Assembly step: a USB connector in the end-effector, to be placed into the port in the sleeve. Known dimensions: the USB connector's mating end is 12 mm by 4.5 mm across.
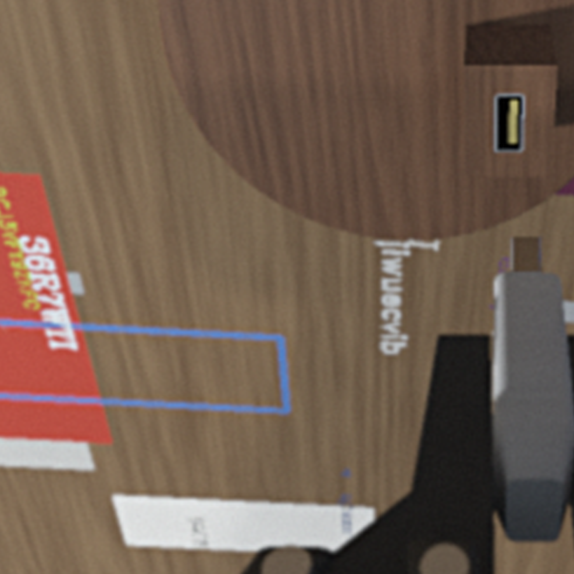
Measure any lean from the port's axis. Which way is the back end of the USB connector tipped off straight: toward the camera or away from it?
The back end is tipped toward the camera.

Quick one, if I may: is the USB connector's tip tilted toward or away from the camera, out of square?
Away

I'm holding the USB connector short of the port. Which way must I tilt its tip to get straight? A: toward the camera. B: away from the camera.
A

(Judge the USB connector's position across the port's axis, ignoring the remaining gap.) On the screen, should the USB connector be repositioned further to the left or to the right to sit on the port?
It should be repositioned further to the left.

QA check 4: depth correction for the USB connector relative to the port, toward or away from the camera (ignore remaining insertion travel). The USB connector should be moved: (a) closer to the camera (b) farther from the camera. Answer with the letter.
a
